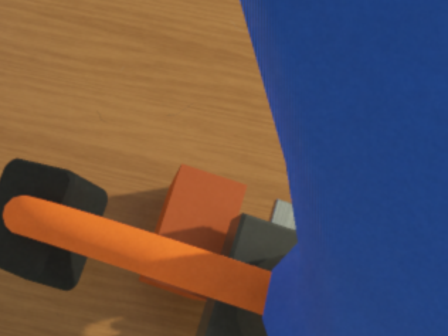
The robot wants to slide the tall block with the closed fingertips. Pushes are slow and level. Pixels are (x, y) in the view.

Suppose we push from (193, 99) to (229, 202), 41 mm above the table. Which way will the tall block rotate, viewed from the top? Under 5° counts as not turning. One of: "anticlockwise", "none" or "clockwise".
clockwise

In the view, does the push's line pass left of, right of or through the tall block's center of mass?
Right of it

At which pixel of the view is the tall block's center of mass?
(188, 237)

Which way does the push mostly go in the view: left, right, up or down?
down
